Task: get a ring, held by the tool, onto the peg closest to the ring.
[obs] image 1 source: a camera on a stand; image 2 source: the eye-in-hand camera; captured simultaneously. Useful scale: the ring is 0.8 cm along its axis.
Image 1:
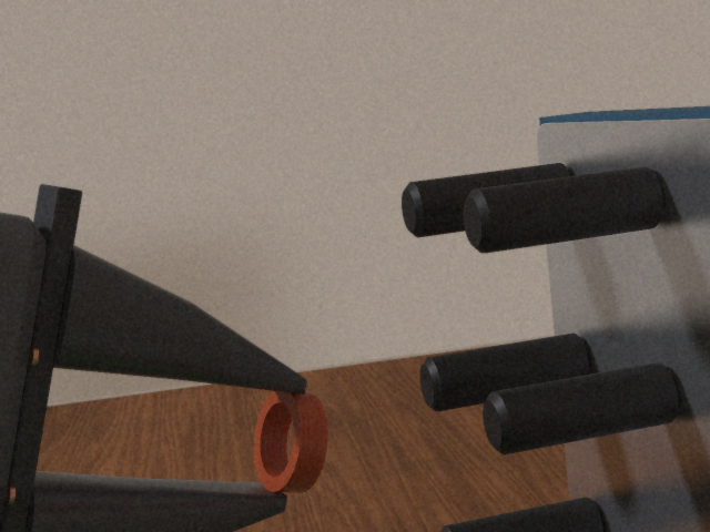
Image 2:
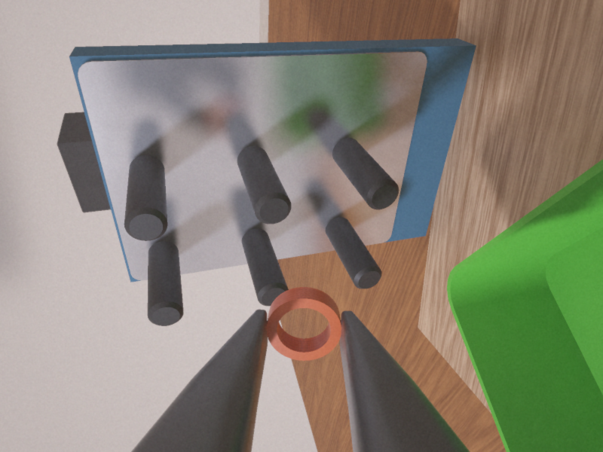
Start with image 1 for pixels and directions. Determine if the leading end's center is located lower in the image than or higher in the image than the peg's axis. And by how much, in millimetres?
higher, 4.6 mm
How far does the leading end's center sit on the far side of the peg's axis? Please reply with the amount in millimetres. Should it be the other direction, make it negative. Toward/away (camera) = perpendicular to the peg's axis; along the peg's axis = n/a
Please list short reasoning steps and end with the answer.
Image 1: leading end at [303, 441], peg at [491, 424]
Image 2: leading end at [304, 317], peg at [274, 211]
Let g be the gap along the axis, d the offset away from image 1's camera, and s the offset downward in image 1
s ≈ -4.6 mm
In image 1 it looks 52.2 mm out along the axis: 0.94 g + 0.33 d = 52.2
In image 2 it looks 43.4 mm out along the axis: 0.59 g + 0.81 d + 0.04 s = 43.4
Solving: g = 49.2 mm, d = 17.9 mm
Answer: 17.9
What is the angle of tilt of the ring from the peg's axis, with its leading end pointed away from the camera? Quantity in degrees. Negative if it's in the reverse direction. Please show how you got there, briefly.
If it were straight, the ring would be seen about 79° from end-on
It's seen about 62° from end-on
Its rear end leans 79 - 62 = 17° nearer to the camera, so its leading end points further from the camera
Answer: 17
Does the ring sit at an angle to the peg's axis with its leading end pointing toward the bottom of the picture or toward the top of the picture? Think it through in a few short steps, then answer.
Leading end at [303, 441]
10 mm back along its center line: [271, 439]
If it were straight, that would be at [268, 448]
The difference has a component of 8.1 px toward the top of the picture
At about 3.66 px/mm, that's 8.1 / 3.66 = 2.2 mm
Its rear end leans asin(2.2 / 10) = 13° that way, so its leading end points toward the bottom of the picture
Answer: down
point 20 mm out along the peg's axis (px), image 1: [422, 437]
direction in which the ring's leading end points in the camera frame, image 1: [0.86, 0.14, 0.49]
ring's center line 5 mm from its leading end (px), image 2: [303, 325]
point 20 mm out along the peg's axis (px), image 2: [285, 236]
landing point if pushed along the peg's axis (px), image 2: [275, 243]
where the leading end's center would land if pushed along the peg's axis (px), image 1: [467, 412]
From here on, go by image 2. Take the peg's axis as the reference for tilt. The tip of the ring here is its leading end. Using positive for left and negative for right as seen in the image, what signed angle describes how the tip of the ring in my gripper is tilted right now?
-12°
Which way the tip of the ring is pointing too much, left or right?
It points too much to the right.
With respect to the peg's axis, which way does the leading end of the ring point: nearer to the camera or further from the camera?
further
